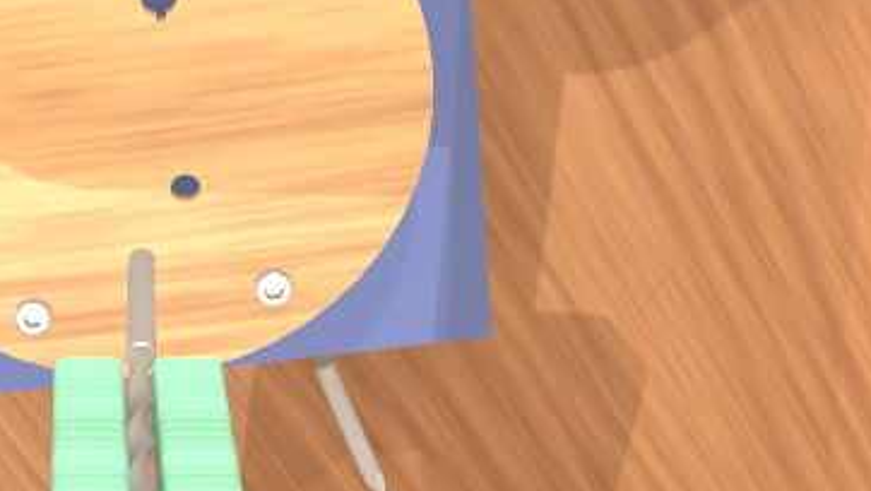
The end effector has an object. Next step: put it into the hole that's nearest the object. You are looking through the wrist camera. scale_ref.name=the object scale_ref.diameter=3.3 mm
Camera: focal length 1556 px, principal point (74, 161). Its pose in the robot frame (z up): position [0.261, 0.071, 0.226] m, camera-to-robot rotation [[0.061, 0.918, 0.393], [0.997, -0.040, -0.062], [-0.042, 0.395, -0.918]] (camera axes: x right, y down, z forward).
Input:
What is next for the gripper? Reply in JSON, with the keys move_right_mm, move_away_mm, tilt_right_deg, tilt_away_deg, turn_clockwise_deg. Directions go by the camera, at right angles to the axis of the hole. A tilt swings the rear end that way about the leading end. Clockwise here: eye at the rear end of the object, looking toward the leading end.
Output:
{"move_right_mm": 5.9, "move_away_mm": 0.8, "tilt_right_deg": 0, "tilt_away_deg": 0, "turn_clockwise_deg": 0}

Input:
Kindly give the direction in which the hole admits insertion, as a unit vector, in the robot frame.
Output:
[0.00, 0.00, -1.00]

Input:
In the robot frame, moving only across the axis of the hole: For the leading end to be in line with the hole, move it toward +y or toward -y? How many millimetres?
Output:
+y, 6 mm

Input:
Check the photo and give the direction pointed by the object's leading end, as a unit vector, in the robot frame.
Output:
[0.00, 0.00, -1.00]
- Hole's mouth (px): (185, 188)
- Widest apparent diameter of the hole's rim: 29 px
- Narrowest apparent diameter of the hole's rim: 27 px
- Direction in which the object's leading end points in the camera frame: [0.04, -0.40, 0.92]
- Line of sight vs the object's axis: 27°
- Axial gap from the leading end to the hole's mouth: 22 mm
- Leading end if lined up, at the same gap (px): (189, 263)
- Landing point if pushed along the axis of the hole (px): (141, 184)
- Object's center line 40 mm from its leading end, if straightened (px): (140, 442)
